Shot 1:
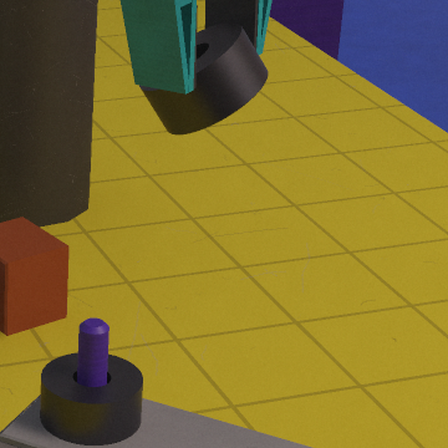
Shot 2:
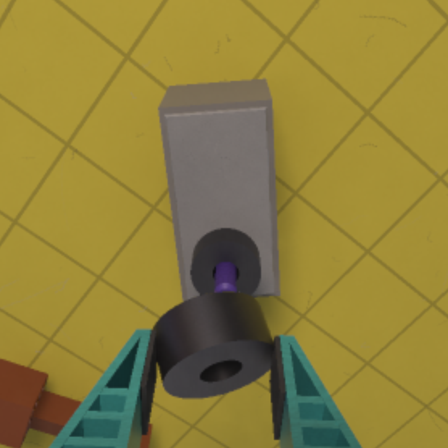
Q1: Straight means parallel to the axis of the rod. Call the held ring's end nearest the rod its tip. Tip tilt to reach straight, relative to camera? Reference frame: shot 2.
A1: 29° away from the camera.

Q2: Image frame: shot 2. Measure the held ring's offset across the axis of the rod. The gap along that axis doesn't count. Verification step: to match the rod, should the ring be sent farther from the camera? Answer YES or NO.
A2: YES

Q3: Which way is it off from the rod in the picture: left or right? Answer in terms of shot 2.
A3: Left

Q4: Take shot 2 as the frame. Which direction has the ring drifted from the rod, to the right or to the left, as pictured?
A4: It has drifted to the left.

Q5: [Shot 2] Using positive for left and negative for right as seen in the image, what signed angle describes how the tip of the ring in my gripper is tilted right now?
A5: 17°
